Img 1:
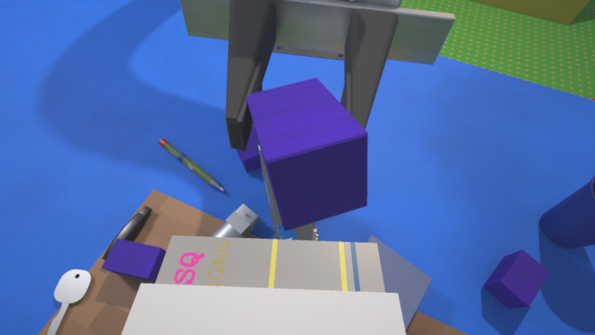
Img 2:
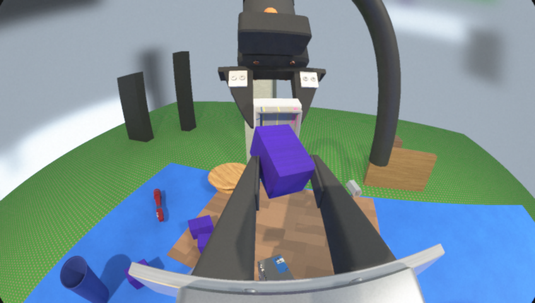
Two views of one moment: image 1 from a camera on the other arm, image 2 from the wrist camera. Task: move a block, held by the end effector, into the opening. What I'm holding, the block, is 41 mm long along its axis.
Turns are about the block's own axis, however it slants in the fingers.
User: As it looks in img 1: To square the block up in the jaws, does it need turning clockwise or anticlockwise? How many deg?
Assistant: 14.2 degrees clockwise

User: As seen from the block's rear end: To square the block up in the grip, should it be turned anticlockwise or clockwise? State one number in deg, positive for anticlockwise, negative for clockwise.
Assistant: 14.2
